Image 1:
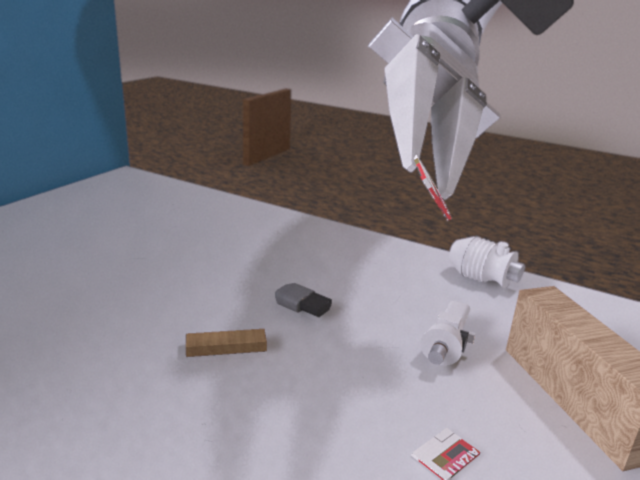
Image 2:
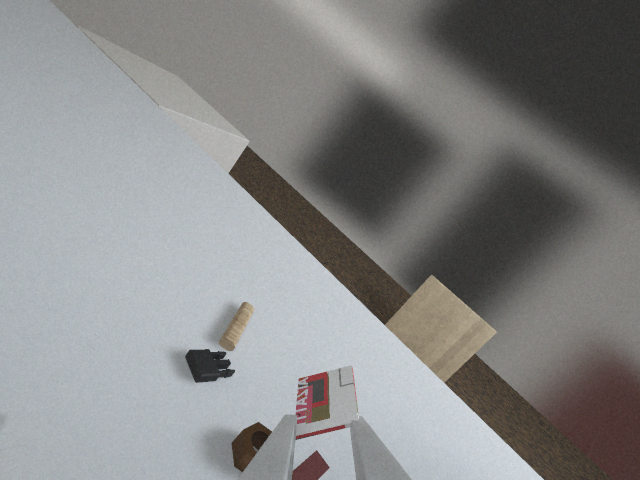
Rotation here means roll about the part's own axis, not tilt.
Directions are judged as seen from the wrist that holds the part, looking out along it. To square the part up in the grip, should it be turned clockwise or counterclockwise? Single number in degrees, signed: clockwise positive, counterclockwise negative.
18
